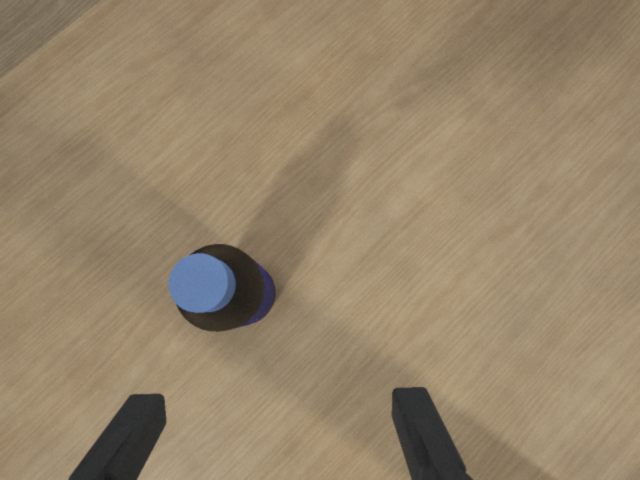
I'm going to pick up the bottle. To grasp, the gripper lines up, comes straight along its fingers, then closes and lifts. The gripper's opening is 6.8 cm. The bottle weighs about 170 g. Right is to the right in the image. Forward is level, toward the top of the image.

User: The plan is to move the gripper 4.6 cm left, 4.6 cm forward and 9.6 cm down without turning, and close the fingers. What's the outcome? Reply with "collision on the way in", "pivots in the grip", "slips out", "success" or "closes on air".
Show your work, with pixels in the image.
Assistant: Open fingertips: (143, 278) and (271, 276)
Their height above the table: 12.0 cm
Way in: clear.
The fingers overlap it by 2.8 cm from their tips.
Width at the pads: 3.0 cm
Once gripped, the pads press on it about 30° from head-on.
Weight: about 170 g
Center of mass: (230, 290)
The pads can hold that.
Answer: success

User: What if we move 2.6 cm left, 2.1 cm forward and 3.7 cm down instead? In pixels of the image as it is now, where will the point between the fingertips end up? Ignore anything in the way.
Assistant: (220, 330)

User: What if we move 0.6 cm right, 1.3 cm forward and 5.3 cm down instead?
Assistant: (301, 347)

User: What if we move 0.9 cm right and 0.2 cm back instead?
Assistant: (309, 412)

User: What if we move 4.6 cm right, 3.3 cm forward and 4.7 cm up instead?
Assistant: (486, 292)

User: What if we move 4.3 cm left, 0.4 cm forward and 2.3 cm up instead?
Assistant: (101, 409)

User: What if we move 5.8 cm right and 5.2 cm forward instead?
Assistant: (460, 235)

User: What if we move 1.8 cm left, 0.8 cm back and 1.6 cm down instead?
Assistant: (229, 420)
